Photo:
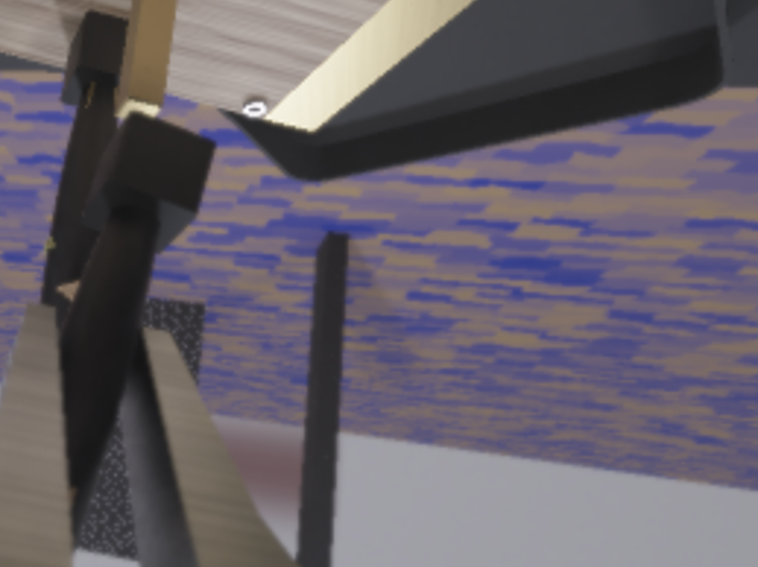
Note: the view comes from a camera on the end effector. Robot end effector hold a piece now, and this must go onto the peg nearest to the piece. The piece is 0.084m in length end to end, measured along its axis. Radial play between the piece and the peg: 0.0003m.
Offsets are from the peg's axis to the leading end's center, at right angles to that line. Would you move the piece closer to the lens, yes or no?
No
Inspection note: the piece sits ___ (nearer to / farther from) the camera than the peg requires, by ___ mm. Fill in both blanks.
Nearer to, 1 mm
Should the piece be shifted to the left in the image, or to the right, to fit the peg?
It should be shifted to the left.
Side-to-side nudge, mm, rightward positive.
-4 mm
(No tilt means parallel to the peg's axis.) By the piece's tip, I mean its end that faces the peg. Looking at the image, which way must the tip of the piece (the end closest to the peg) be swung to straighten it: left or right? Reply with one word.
left
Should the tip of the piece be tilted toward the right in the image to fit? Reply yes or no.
no
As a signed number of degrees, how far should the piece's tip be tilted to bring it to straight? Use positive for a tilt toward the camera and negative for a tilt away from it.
+8°
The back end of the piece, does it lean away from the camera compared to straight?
No
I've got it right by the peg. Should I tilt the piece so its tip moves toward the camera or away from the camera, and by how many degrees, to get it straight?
Tip toward the camera, 8°
